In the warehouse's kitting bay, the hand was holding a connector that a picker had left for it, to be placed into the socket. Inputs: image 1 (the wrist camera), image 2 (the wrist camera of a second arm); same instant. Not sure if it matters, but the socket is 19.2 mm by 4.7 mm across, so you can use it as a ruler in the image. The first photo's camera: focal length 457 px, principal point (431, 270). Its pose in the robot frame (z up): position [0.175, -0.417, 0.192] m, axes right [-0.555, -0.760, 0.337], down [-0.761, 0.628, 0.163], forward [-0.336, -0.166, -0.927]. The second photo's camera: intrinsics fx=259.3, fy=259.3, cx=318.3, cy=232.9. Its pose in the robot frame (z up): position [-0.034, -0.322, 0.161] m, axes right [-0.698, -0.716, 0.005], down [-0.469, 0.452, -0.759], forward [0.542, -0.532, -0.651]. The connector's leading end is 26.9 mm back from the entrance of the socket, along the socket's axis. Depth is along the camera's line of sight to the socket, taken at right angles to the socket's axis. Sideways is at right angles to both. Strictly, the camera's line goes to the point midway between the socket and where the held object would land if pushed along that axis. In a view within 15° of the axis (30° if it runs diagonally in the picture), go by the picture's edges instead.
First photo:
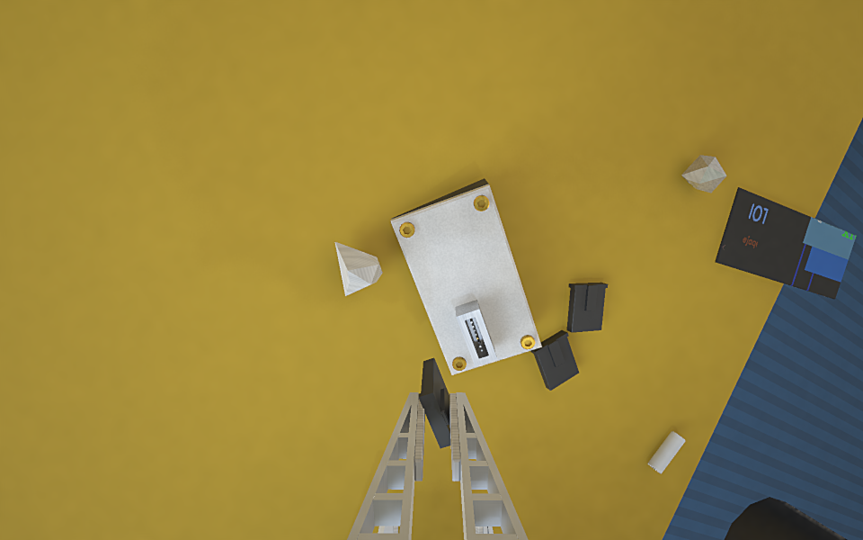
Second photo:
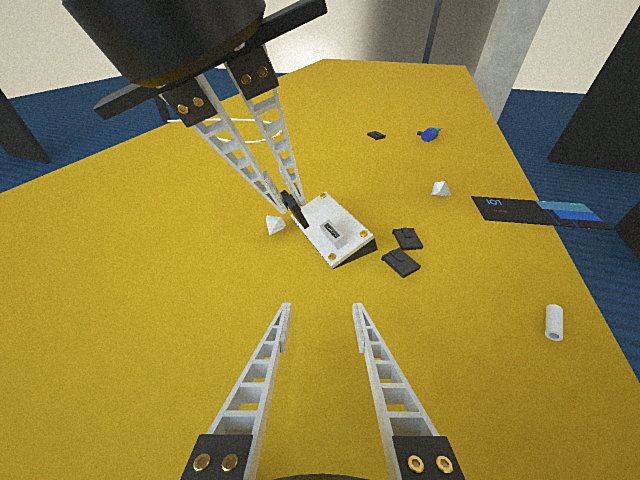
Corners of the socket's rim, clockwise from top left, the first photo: (464, 320), (475, 317), (489, 355), (478, 358)
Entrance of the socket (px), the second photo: (331, 230)
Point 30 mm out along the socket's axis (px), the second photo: (320, 206)
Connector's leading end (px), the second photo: (301, 221)
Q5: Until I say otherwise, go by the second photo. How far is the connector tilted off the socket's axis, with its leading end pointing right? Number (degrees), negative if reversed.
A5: 0
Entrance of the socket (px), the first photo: (477, 338)
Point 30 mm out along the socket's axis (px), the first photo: (483, 375)
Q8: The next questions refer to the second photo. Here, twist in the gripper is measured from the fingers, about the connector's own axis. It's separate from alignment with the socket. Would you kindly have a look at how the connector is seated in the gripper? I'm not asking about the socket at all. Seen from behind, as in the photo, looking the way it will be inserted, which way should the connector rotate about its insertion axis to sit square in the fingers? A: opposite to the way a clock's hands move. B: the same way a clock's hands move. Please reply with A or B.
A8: B
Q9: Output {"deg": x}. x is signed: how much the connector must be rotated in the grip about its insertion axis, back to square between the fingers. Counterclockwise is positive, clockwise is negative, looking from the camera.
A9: {"deg": -20}
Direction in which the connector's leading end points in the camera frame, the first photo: [0.02, -0.30, 0.95]
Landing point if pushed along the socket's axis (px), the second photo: (313, 241)
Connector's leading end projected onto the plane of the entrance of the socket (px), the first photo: (437, 347)
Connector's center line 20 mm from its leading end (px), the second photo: (290, 203)
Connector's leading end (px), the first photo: (437, 380)
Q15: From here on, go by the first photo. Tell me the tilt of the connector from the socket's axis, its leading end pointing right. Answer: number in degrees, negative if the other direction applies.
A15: 0
